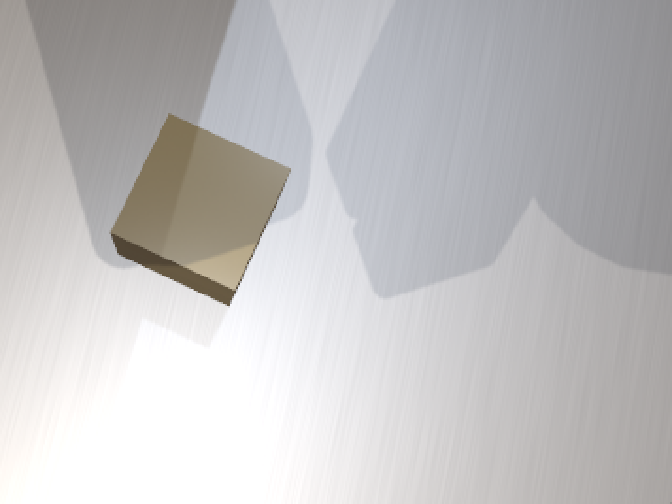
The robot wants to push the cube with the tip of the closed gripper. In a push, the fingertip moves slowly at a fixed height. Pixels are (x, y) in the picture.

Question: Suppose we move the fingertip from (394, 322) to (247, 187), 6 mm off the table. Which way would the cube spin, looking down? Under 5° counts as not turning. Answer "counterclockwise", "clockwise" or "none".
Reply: counterclockwise
